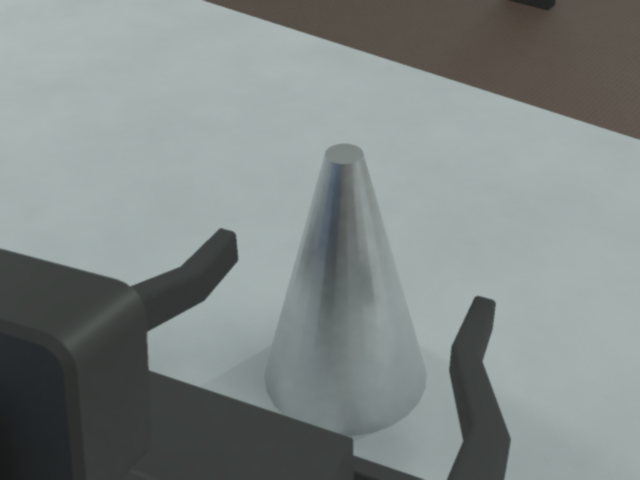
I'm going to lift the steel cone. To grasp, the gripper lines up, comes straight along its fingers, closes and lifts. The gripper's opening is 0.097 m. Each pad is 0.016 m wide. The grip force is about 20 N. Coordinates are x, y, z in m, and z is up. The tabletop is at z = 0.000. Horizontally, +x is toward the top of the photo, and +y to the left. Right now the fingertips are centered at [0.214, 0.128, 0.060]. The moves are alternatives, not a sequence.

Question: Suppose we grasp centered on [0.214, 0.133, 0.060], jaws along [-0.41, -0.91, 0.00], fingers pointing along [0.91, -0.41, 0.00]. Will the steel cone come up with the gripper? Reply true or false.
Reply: false

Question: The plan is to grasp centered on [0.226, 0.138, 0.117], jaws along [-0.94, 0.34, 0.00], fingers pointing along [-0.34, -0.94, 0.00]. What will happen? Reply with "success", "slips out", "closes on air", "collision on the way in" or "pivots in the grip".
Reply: closes on air
